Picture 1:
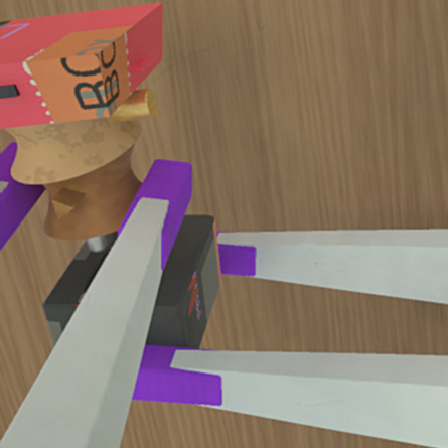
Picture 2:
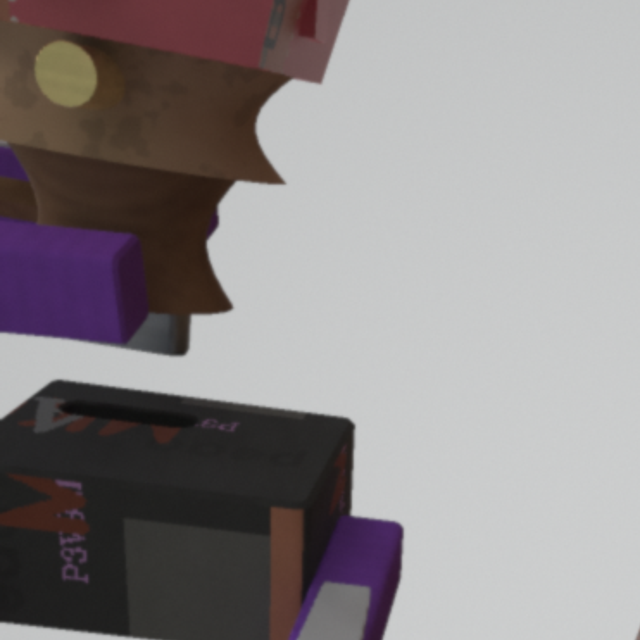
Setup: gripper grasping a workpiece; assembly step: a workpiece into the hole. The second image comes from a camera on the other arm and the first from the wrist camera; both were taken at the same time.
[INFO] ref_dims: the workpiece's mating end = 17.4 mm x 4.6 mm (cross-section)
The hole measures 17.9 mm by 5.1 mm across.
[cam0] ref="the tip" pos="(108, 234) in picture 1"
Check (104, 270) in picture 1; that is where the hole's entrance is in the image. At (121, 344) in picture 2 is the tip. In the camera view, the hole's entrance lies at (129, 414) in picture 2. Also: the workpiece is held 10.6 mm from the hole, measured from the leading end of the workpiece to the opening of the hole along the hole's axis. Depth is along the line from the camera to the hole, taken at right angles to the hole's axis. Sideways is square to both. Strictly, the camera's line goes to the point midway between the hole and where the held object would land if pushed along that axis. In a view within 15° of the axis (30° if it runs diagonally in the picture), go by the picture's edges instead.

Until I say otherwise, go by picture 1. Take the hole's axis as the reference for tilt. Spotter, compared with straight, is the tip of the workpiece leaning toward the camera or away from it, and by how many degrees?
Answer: Toward the camera, 5°
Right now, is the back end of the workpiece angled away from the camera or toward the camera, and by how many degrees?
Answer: Away from the camera, 5 degrees
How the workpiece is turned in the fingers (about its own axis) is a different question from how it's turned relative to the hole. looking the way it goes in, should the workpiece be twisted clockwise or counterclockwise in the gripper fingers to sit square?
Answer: counterclockwise
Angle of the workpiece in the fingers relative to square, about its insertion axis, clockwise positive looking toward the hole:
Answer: +2°
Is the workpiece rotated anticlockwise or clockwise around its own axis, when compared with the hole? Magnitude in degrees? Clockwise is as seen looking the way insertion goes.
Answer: 0°
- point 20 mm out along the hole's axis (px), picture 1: (90, 201)
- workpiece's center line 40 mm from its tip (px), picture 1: (56, 76)
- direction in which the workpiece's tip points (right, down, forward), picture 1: [0.12, 0.88, 0.47]
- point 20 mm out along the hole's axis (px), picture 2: (122, 267)
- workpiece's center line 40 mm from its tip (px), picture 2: (130, 11)
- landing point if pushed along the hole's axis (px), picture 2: (125, 420)
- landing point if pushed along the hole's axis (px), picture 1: (115, 270)
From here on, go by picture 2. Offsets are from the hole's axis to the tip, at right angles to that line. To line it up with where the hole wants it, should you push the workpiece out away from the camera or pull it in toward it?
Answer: Push out
